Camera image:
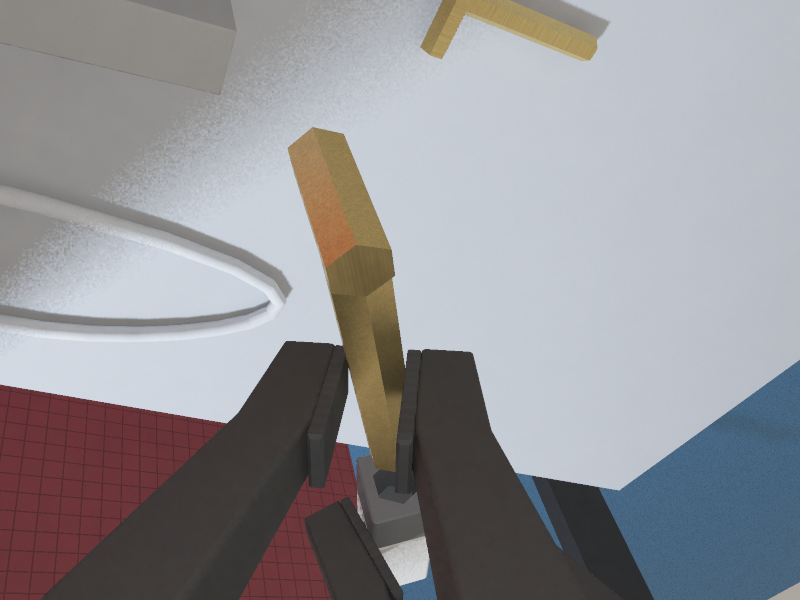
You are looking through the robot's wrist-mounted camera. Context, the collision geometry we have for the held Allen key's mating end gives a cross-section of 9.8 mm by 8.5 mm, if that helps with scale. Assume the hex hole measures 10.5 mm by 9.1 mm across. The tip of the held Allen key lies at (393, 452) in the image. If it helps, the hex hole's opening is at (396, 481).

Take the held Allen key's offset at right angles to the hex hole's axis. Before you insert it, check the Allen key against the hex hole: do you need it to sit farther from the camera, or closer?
Farther

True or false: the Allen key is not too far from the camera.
True

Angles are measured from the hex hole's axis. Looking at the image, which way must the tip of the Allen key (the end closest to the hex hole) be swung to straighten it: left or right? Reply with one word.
left

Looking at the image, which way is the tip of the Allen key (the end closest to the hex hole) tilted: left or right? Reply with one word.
right

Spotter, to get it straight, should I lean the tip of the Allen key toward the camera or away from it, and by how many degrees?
Toward the camera, 3°

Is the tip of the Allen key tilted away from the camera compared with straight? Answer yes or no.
yes

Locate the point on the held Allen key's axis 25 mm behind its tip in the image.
(379, 382)

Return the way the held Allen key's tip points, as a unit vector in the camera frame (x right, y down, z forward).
[0.08, 0.64, 0.76]

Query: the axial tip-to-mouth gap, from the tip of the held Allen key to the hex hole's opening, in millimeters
14.6

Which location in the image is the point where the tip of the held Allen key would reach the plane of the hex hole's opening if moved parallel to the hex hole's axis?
(391, 487)
